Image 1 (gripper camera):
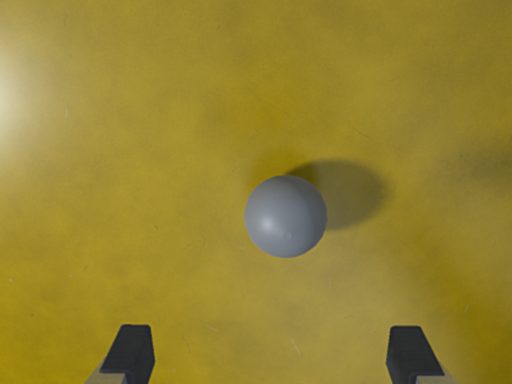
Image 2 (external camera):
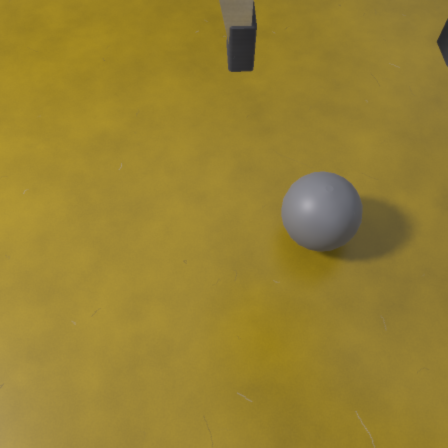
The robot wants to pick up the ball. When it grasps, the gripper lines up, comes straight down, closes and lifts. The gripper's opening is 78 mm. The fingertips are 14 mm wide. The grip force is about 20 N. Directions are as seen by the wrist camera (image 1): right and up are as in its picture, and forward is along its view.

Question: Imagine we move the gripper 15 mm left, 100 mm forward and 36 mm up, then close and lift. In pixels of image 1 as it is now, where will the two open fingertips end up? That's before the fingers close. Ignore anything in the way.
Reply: (169, 217) and (305, 217)

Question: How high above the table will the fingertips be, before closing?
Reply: 28 mm

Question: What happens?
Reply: A finger hits the ball on the way in.

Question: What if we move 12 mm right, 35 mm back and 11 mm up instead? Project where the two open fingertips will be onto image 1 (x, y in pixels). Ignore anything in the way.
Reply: (168, 348) and (481, 351)

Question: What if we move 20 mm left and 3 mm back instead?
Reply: (89, 347) and (326, 348)

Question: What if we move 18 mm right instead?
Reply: (208, 344) and (442, 345)

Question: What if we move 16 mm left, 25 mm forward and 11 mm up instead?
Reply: (129, 293) and (326, 293)

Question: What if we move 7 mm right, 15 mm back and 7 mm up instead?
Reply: (165, 337) and (427, 339)

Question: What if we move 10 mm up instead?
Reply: (153, 315) and (387, 316)

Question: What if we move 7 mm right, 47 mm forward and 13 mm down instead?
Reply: (195, 333) and (370, 334)
